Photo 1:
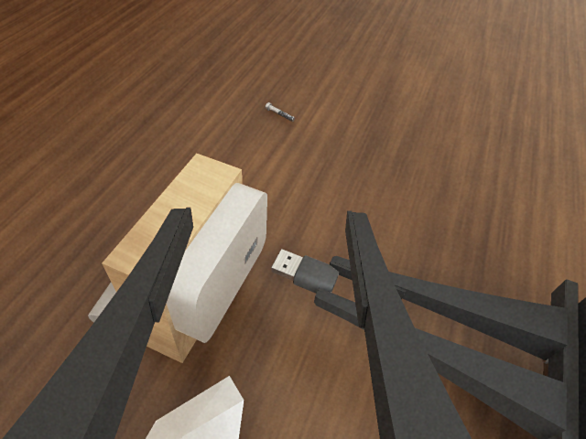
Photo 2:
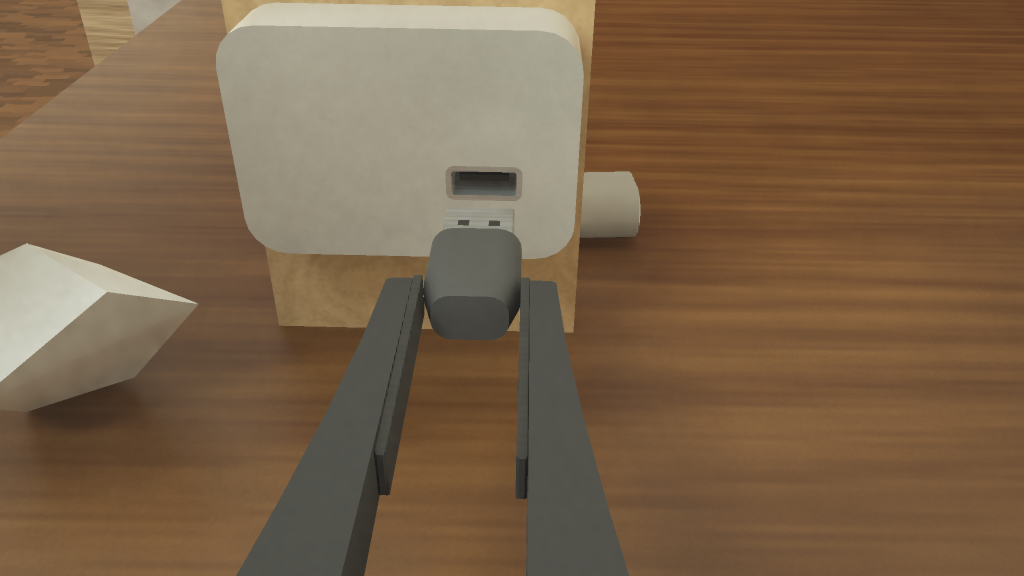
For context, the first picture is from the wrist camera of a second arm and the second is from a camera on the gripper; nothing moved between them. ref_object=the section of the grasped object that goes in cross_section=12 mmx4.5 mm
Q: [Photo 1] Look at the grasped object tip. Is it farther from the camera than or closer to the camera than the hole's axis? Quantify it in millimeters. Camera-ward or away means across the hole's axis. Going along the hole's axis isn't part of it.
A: Farther, 0.2 mm
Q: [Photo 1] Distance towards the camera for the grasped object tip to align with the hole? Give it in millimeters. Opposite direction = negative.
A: 0.2
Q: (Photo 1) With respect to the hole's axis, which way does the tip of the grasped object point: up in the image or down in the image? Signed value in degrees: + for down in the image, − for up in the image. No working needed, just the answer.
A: 0
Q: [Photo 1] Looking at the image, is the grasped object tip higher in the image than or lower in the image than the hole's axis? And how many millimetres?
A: Higher, 0.1 mm
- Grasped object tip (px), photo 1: [276, 260]
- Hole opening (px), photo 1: [251, 250]
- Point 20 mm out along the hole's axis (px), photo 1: [288, 265]
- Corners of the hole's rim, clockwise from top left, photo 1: [256, 238], [256, 244], [245, 262], [245, 257]
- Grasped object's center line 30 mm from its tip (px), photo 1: [333, 283]
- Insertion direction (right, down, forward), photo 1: [-0.92, -0.34, 0.21]
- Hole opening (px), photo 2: [484, 183]
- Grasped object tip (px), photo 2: [480, 218]
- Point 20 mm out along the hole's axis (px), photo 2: [478, 235]
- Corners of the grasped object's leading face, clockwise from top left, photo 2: [446, 206], [514, 208], [514, 230], [447, 228]
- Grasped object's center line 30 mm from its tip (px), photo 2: [469, 316]
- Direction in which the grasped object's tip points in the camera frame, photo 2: [0.02, -0.55, 0.83]
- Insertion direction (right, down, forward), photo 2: [0.02, -0.55, 0.83]
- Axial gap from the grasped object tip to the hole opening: 13.6 mm
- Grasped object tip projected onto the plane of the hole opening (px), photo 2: [484, 184]
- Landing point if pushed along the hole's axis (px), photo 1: [251, 250]
